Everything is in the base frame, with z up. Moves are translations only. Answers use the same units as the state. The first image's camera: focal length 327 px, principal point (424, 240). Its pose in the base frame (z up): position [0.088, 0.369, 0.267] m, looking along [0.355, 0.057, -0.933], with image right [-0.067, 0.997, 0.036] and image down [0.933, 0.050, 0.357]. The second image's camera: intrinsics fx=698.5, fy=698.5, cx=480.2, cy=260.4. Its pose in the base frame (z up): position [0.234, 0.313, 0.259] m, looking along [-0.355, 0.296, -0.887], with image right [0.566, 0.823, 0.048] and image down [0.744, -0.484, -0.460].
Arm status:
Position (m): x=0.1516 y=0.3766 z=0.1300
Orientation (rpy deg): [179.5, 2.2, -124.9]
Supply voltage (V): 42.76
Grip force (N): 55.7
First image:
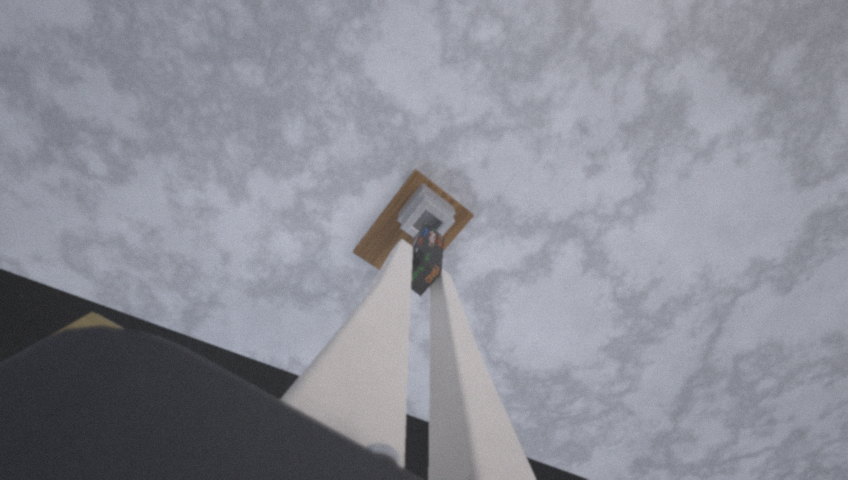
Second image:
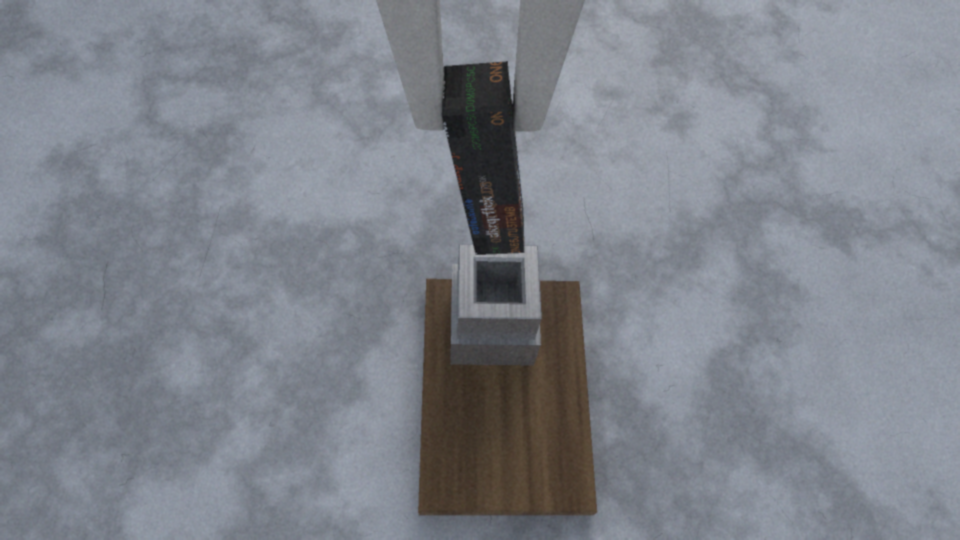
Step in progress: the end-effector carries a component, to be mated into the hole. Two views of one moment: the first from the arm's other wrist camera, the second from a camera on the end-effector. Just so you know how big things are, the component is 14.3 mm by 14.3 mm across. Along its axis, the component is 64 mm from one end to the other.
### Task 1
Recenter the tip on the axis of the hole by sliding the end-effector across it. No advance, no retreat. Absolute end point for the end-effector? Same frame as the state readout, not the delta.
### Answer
x=0.1529 y=0.3780 z=0.1300
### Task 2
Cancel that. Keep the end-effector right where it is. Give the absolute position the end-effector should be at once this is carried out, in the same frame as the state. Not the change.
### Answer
x=0.1516 y=0.3766 z=0.1300
